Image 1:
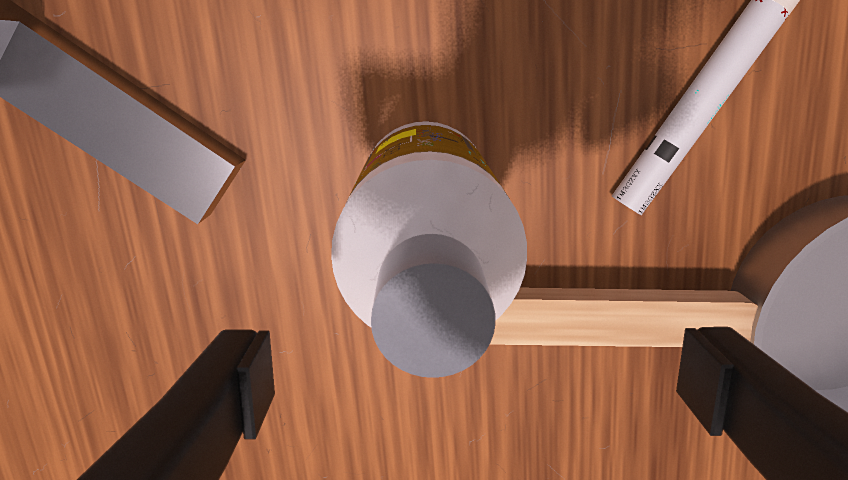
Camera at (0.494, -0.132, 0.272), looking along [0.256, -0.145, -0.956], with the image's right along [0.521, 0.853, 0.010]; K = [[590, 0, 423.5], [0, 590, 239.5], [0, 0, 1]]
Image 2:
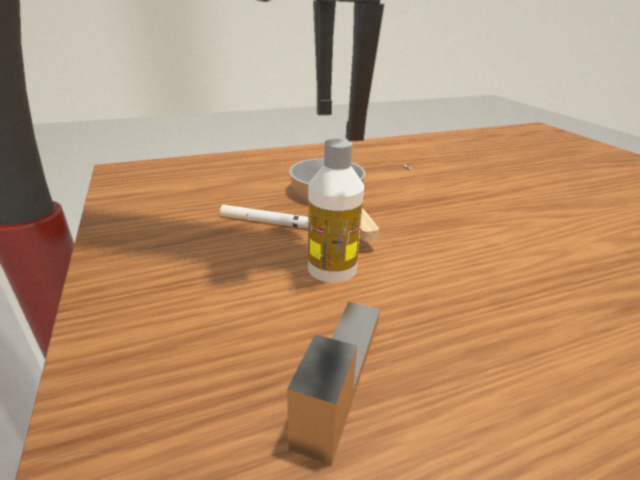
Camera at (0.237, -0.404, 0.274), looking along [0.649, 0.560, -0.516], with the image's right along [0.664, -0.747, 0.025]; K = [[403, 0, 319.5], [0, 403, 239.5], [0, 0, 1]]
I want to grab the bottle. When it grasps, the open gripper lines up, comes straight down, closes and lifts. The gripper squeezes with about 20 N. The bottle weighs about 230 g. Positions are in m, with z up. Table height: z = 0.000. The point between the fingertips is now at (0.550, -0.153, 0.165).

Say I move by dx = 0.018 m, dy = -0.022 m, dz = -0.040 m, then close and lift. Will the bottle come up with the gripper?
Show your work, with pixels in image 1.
Open fingertips: (278, 377) and (572, 375)
Their height above the table: 0.126 m
Way in: clear.
Between the pads: nothing. They close 0.007 m to the side of it.
Answer: No.
